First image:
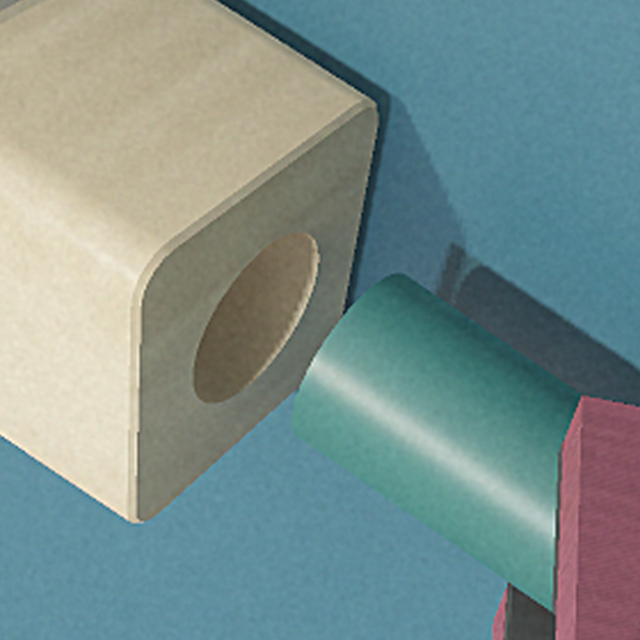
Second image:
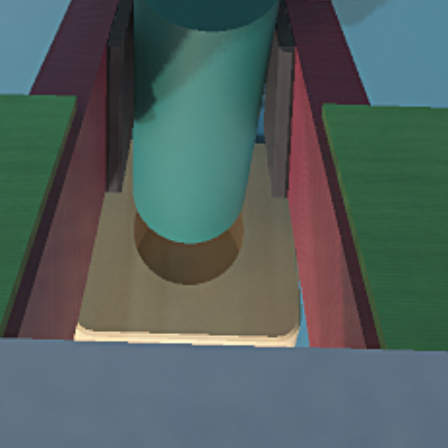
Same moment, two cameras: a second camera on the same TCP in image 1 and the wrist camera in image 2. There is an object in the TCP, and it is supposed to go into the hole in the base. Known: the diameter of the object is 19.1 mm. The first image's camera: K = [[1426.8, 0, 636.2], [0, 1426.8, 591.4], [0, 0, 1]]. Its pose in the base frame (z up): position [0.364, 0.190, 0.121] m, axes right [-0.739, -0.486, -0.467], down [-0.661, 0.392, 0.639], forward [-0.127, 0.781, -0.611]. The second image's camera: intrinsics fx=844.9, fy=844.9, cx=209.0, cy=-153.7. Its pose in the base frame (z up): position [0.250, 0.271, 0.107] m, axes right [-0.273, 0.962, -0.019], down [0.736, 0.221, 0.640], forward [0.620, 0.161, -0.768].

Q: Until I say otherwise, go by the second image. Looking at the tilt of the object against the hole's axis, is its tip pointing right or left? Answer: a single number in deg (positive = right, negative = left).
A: -2

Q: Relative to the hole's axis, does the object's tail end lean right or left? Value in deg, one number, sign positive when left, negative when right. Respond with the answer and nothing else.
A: -2

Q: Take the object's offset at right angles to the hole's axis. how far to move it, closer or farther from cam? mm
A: closer, 2.4 mm

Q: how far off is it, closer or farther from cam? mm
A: farther, 2.4 mm

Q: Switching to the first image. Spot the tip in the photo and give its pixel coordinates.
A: (352, 356)

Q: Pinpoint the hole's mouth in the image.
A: (257, 319)

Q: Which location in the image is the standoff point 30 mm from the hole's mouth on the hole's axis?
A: (513, 486)

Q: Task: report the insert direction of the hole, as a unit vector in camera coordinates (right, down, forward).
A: [-0.83, -0.55, 0.07]

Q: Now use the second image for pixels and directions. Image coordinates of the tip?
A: (189, 186)

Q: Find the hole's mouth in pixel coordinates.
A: (189, 227)

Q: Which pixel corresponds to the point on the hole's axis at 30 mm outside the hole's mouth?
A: (192, 132)

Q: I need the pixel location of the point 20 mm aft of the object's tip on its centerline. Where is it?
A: (195, 121)

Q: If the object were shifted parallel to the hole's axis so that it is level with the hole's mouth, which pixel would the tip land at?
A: (188, 214)

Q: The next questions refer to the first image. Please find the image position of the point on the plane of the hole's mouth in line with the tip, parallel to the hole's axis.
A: (273, 305)

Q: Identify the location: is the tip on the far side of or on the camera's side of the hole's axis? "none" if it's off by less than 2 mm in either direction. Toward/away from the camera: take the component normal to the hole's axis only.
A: none

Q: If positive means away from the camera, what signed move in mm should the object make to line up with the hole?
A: -1.4 mm
